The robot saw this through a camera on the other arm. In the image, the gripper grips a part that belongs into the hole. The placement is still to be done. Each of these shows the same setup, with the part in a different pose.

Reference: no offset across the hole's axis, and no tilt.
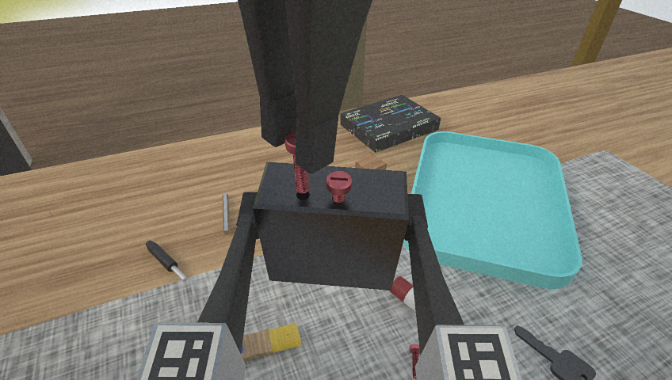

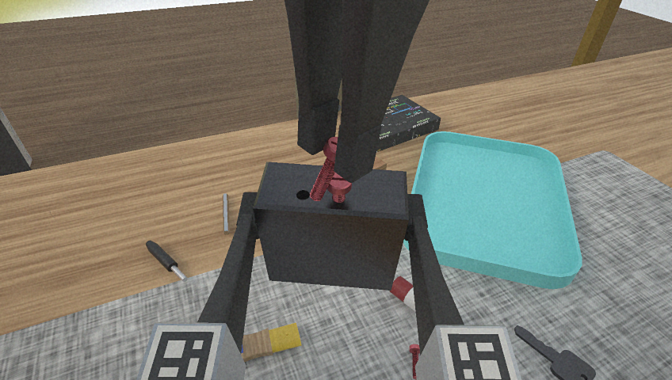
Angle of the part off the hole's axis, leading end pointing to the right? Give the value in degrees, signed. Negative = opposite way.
-20
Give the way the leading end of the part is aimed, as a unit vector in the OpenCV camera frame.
[-0.35, 0.66, 0.67]

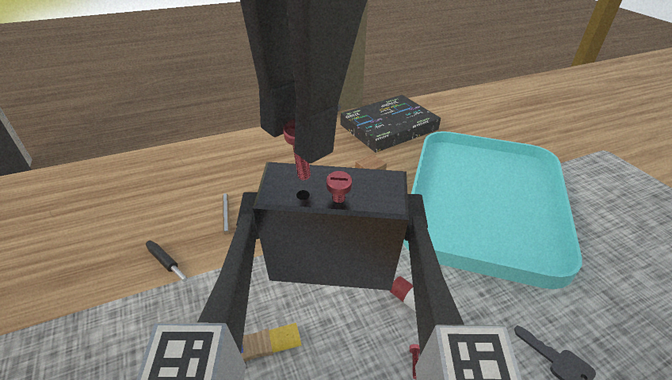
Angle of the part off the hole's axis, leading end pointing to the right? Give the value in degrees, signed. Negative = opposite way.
3
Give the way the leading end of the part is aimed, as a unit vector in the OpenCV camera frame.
[0.02, 0.57, 0.82]

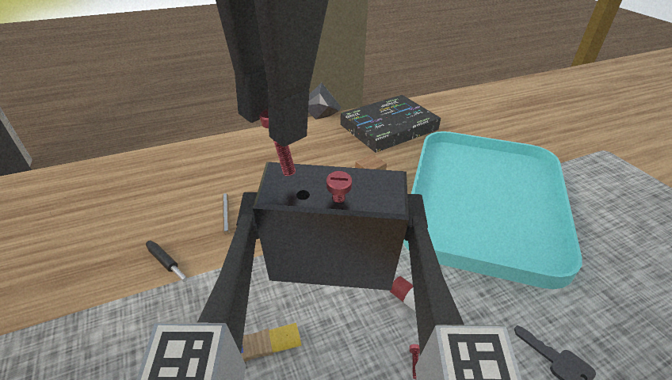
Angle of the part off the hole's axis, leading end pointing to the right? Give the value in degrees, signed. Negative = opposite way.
8
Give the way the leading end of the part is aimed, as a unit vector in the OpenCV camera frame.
[0.16, 0.78, 0.61]

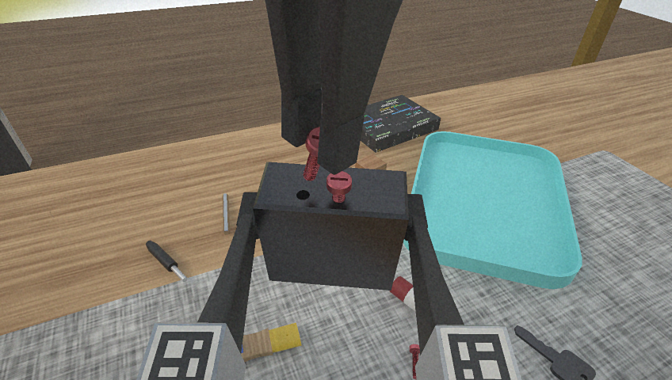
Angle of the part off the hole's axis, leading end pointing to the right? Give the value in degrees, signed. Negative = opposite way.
-10
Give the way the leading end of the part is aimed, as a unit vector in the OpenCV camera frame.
[-0.22, 0.41, 0.88]

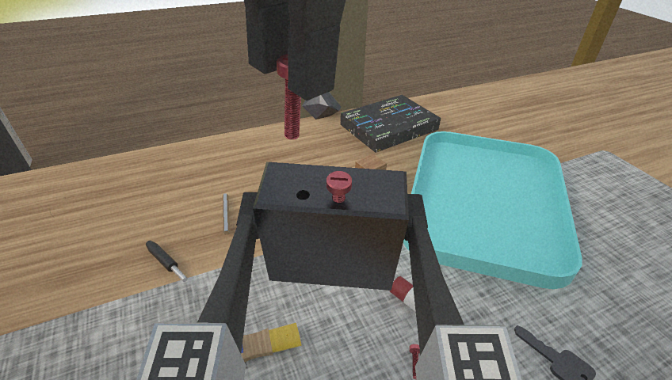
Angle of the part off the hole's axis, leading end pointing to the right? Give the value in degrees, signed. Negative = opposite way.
-6
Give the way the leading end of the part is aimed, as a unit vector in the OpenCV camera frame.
[-0.11, 0.72, 0.68]

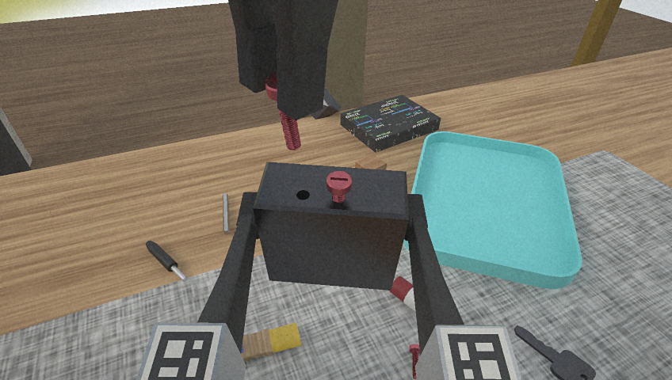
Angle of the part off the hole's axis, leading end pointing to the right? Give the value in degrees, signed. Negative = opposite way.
4
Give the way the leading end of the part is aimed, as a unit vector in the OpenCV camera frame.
[0.06, 0.63, 0.78]

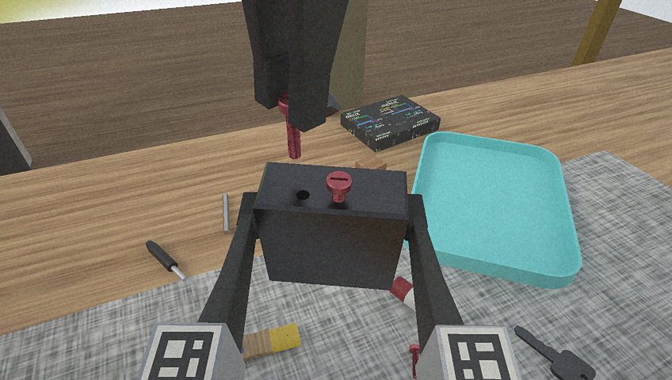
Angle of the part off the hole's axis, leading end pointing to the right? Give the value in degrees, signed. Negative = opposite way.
-1
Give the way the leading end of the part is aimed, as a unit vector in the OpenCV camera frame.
[-0.04, 0.69, 0.73]
